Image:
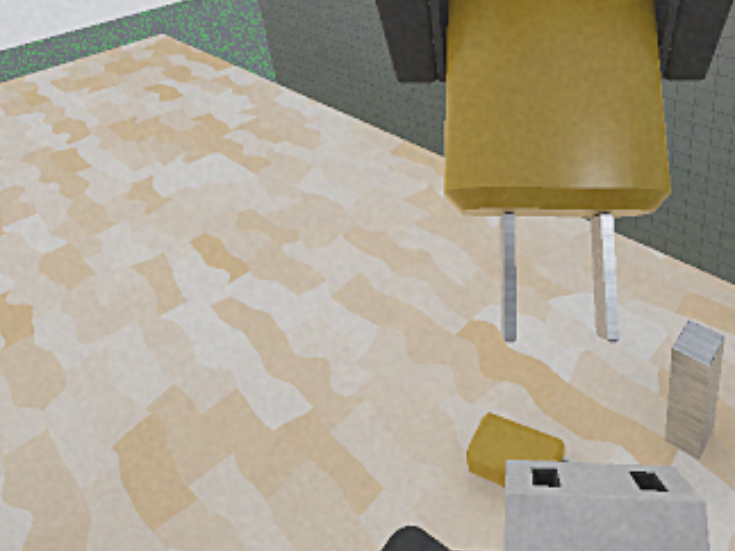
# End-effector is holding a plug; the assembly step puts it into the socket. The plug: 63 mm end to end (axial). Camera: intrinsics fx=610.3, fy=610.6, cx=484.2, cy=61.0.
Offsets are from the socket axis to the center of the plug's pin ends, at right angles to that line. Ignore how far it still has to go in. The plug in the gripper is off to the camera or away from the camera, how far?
To the camera, 6 mm.
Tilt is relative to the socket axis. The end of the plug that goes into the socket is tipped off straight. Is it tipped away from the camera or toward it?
away
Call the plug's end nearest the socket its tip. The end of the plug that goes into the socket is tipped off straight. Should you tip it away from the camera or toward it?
toward
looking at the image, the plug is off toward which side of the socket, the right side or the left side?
the left side
